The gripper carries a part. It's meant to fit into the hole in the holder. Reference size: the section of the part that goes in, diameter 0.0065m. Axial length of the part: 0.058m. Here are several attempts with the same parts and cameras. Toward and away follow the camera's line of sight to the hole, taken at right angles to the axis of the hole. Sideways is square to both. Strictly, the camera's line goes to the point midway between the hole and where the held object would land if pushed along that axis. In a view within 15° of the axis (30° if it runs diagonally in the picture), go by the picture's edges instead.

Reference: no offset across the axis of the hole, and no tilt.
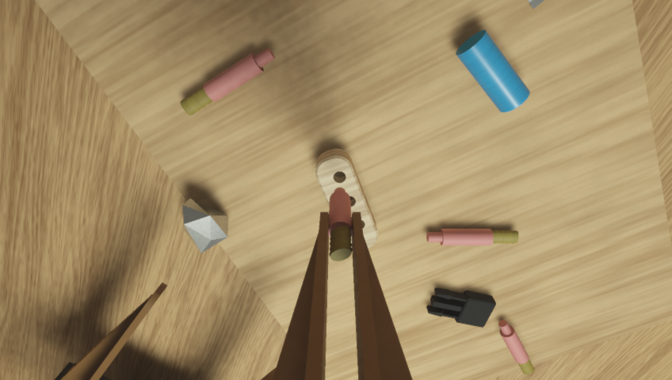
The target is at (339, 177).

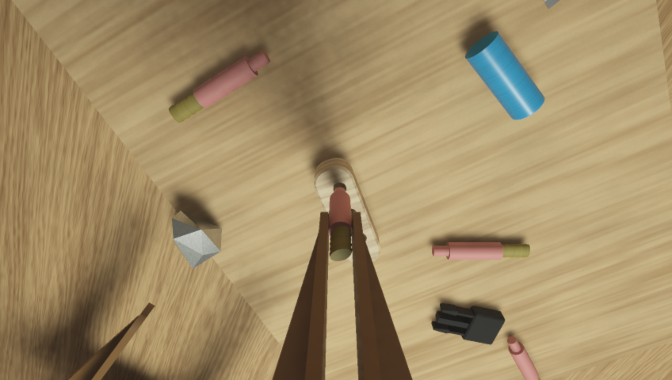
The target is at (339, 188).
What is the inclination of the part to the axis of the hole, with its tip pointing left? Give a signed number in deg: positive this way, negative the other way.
0

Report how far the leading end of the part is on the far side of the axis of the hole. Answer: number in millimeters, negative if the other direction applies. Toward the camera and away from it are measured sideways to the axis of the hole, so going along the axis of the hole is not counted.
0

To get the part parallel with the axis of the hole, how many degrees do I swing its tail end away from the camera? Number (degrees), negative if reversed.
0

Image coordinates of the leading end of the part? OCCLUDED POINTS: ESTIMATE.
(339, 192)

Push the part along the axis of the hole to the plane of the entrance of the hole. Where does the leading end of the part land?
(339, 188)

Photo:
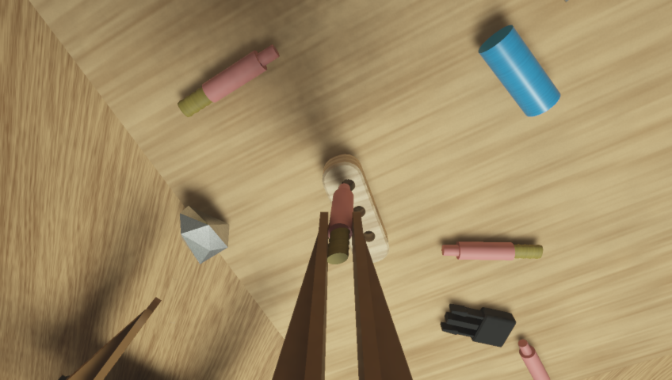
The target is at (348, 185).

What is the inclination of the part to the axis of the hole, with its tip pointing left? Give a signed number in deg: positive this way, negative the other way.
-2

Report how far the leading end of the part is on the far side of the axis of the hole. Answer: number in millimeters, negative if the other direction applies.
0

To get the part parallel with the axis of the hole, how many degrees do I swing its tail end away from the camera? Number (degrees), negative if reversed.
-4

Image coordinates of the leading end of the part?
(344, 188)

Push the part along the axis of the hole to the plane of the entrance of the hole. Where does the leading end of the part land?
(344, 185)

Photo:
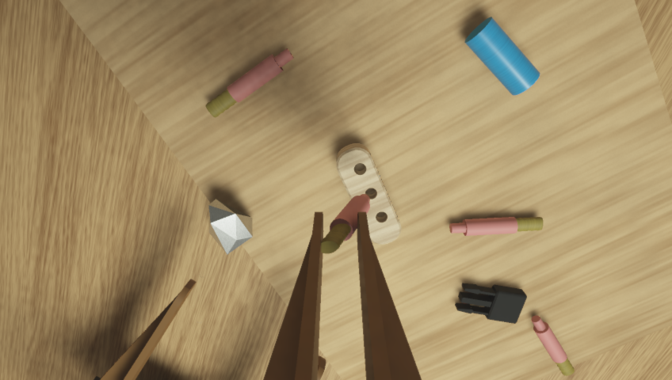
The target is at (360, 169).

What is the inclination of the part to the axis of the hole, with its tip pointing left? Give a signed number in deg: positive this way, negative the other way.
-17

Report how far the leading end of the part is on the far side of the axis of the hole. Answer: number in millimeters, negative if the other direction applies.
9

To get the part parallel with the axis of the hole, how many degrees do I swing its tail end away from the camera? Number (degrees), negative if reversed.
4

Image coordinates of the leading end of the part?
(364, 199)

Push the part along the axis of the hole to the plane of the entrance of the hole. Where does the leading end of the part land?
(361, 182)

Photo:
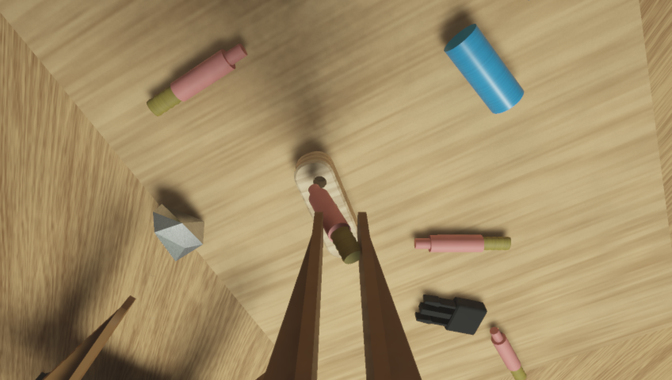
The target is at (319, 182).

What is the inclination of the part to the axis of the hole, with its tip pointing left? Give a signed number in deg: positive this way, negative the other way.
19

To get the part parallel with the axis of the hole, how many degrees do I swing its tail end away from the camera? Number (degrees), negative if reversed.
-1

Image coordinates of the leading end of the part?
(313, 189)

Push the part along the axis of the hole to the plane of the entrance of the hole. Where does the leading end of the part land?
(314, 182)

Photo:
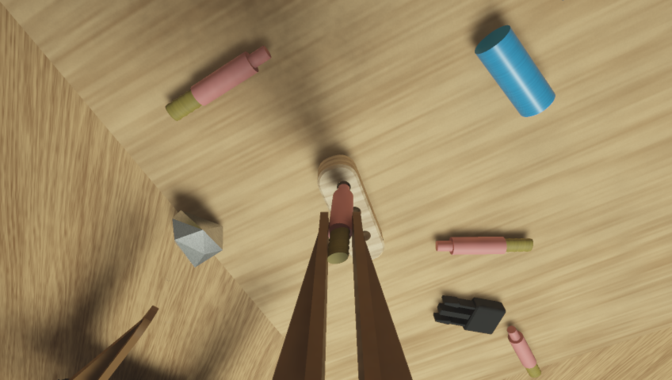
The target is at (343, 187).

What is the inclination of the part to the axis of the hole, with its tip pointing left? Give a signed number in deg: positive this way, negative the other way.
-4

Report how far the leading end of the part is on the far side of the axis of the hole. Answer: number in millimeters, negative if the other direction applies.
0

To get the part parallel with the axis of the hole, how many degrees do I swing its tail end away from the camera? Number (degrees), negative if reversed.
0

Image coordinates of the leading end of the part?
(343, 189)

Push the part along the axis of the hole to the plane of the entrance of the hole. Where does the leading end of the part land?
(343, 187)

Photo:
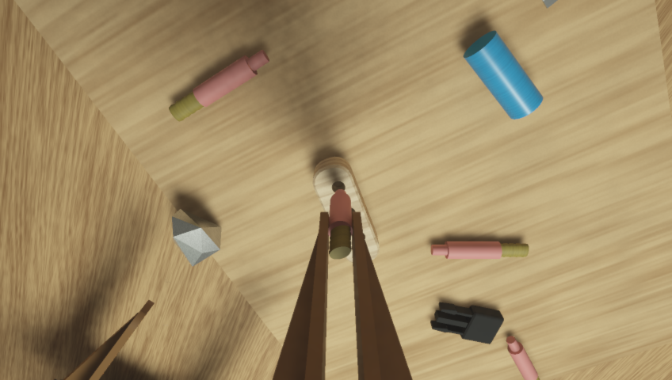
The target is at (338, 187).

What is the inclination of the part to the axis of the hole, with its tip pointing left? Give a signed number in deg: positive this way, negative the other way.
0

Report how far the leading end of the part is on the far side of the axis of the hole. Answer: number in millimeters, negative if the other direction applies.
1

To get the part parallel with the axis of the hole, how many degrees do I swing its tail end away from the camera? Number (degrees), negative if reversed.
2

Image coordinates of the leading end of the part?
(340, 194)

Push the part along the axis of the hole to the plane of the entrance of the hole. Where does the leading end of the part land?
(340, 189)

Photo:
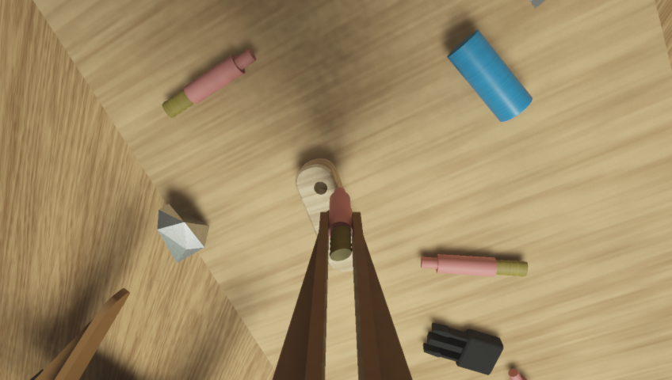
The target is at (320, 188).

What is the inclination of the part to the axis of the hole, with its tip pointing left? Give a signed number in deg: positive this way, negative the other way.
8

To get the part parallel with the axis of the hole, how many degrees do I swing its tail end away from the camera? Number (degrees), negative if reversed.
-3

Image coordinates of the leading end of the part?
(339, 192)

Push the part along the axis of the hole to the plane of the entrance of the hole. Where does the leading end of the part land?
(340, 191)
